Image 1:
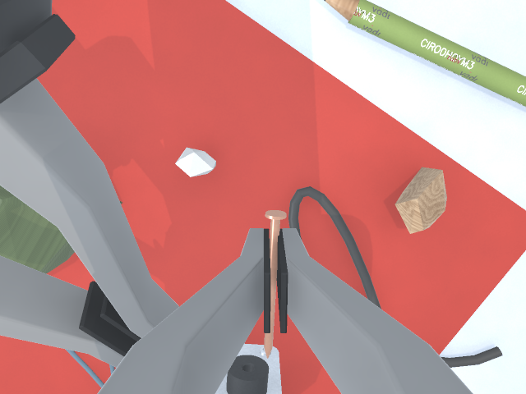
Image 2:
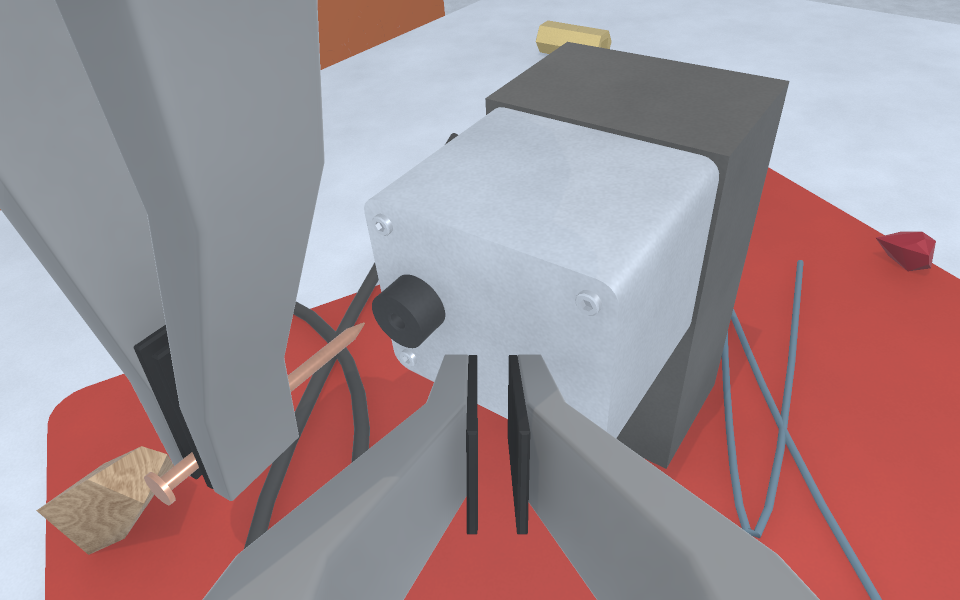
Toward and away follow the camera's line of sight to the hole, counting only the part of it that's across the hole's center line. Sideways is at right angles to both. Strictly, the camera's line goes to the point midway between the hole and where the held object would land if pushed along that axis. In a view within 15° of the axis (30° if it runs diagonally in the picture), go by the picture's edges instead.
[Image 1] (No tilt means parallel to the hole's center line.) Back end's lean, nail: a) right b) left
b

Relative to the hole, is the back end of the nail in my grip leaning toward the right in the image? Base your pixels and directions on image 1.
No

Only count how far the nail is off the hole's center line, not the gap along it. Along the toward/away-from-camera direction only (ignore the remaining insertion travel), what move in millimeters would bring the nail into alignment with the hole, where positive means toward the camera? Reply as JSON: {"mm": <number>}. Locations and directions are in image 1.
{"mm": 0.7}

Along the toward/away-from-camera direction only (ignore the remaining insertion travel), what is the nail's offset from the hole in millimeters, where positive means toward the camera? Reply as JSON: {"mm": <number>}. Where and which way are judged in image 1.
{"mm": -0.7}

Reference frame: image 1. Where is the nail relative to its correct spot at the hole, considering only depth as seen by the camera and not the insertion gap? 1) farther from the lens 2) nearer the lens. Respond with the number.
1

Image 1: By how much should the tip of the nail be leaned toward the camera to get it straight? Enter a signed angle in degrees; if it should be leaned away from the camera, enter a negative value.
5°

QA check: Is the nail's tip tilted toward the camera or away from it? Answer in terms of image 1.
The tip is tilted 5° away from the camera.

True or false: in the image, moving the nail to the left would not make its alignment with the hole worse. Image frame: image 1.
True
